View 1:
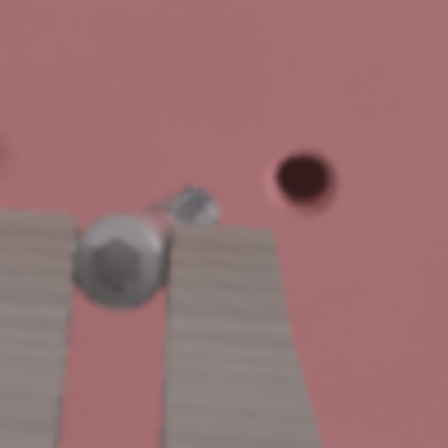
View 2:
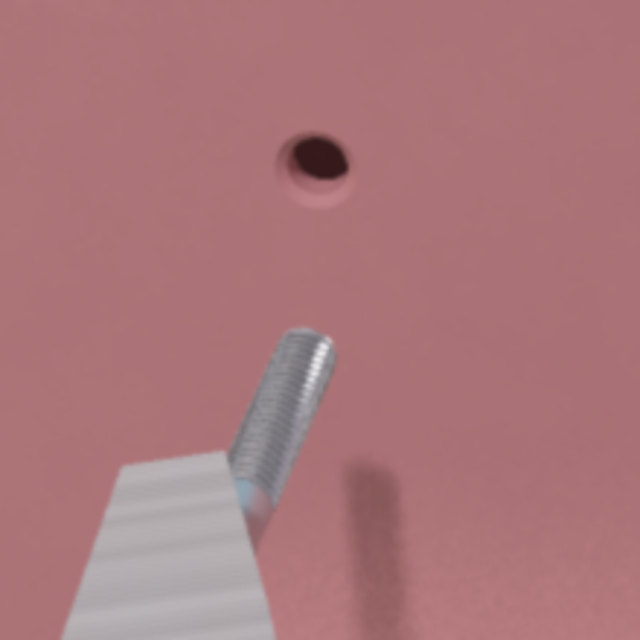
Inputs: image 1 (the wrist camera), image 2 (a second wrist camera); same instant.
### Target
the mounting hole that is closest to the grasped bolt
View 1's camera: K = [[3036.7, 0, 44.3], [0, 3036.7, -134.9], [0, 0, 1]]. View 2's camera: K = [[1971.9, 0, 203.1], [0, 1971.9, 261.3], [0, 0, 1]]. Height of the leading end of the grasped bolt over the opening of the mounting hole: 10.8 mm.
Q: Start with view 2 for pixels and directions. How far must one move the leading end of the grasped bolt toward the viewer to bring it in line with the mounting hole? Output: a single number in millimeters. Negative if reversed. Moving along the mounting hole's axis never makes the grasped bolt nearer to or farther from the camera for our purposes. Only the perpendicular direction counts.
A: 7

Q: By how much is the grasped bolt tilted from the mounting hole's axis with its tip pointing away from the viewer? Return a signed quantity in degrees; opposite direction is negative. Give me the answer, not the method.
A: -11

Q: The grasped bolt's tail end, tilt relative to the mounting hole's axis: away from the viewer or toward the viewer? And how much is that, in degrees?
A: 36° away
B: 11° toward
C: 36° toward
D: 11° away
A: D
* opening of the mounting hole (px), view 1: [301, 182]
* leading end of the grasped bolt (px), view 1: [193, 212]
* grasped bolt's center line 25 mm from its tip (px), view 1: [124, 259]
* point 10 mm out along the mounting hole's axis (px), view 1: [301, 214]
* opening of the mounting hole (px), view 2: [315, 170]
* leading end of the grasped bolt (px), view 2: [308, 351]
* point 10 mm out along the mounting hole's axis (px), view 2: [285, 235]
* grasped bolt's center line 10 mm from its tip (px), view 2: [263, 453]
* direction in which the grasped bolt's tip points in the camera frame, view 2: [0.31, -0.58, 0.76]
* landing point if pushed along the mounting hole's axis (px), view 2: [338, 274]
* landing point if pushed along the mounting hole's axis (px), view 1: [198, 178]

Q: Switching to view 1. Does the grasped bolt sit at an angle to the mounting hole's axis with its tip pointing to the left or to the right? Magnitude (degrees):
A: right, 8°

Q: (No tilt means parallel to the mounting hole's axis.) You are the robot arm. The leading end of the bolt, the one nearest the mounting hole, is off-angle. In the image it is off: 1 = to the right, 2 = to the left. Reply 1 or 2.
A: 1
